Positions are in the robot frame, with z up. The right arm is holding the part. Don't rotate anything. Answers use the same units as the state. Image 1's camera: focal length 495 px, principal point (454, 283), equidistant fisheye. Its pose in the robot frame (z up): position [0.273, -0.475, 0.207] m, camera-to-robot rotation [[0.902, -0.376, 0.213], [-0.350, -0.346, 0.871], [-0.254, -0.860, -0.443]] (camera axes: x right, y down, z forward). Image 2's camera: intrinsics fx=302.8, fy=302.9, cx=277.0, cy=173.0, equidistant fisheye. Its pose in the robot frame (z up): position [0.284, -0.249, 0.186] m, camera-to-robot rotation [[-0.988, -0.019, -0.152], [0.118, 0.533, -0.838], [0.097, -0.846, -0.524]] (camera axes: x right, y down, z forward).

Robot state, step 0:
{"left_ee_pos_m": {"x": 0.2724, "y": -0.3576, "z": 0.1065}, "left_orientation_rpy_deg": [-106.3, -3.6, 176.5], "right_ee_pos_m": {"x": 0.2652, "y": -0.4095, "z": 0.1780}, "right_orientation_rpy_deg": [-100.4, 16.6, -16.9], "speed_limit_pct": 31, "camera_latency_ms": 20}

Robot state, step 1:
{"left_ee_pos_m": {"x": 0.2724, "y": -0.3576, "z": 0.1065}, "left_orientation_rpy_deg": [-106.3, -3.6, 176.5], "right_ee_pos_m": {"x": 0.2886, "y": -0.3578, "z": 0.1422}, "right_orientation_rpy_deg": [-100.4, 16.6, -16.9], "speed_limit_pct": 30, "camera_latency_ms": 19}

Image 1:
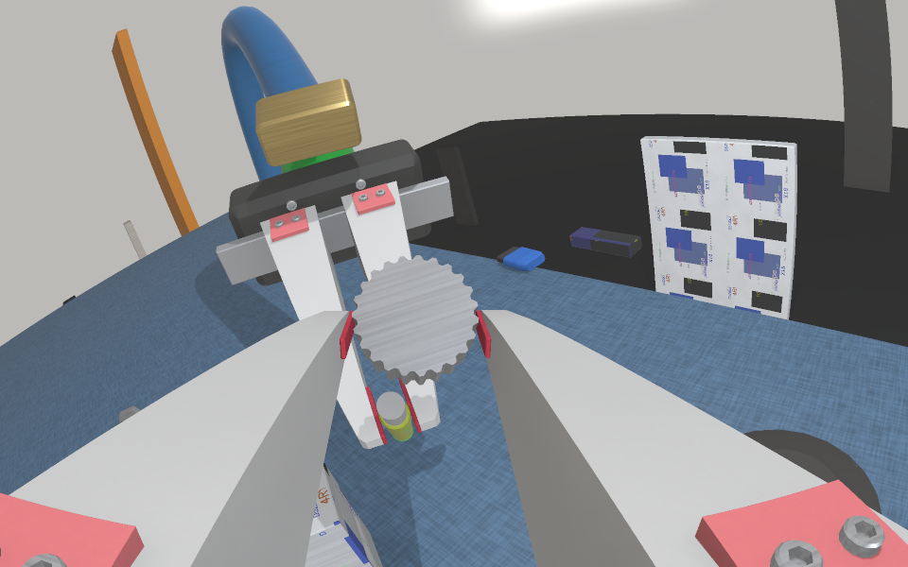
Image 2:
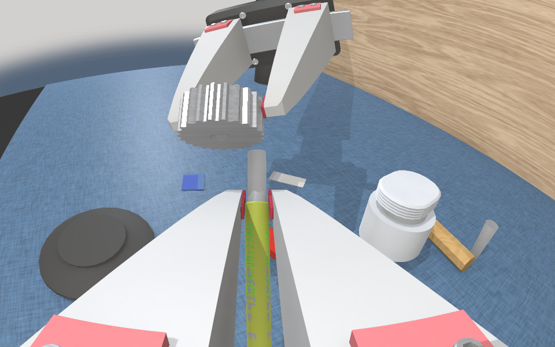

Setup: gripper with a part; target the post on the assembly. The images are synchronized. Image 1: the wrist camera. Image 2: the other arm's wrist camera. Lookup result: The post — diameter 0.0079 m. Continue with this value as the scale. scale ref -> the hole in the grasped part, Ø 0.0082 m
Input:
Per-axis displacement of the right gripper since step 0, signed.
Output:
{"x": 0.0234, "y": 0.0517, "z": -0.0358}
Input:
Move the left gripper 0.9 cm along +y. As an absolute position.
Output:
{"x": 0.2724, "y": -0.3486, "z": 0.1065}
